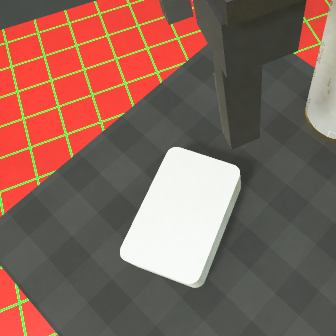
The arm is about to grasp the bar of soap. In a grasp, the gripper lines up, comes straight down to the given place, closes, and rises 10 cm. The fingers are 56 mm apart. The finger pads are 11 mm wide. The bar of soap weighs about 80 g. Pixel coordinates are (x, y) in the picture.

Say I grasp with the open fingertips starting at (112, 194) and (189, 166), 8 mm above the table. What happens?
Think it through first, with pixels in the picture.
Way in: a finger hits the bar of soap at (188, 163).
Answer: A finger hits the bar of soap on the way in.
